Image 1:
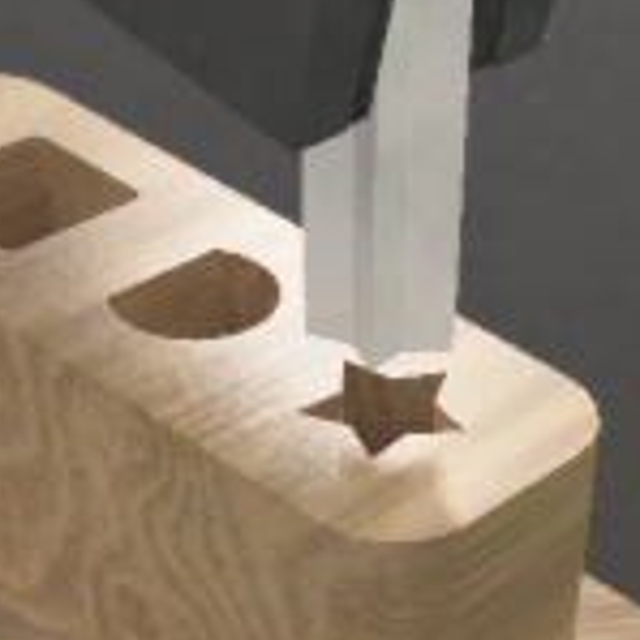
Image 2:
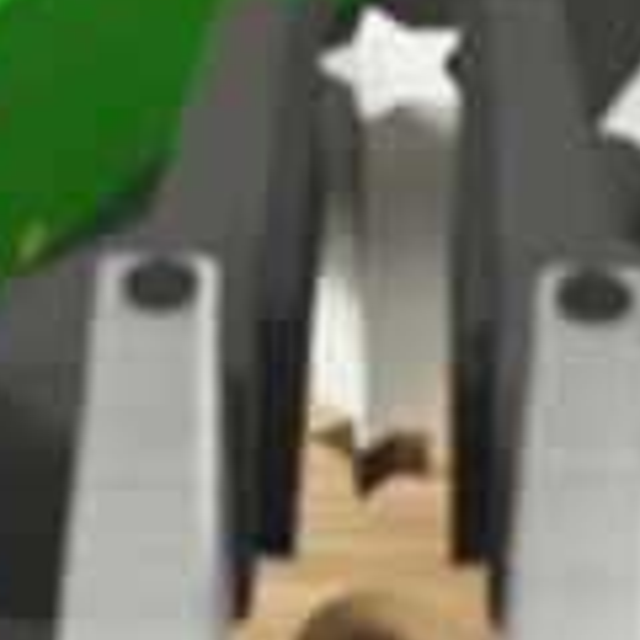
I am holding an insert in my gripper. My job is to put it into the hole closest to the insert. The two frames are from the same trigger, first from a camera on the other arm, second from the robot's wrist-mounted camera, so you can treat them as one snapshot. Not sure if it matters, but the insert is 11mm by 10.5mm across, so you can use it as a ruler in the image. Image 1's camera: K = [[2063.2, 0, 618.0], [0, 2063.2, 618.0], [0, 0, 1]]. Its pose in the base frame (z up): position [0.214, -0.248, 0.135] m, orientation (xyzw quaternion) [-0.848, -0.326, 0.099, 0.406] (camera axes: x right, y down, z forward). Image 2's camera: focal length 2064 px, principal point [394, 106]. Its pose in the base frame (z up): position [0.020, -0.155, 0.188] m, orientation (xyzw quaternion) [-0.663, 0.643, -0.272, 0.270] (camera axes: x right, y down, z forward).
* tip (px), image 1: [382, 329]
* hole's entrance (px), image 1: [385, 406]
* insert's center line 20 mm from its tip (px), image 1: [388, 80]
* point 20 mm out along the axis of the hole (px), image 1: [392, 171]
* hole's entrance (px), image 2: [385, 439]
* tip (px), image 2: [386, 397]
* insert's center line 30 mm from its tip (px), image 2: [391, 146]
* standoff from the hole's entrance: 6.6 mm
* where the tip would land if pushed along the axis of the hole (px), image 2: [385, 444]
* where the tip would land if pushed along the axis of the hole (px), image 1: [380, 403]

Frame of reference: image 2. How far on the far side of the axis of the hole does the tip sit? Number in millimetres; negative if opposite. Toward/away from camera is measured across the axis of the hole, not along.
-0.5
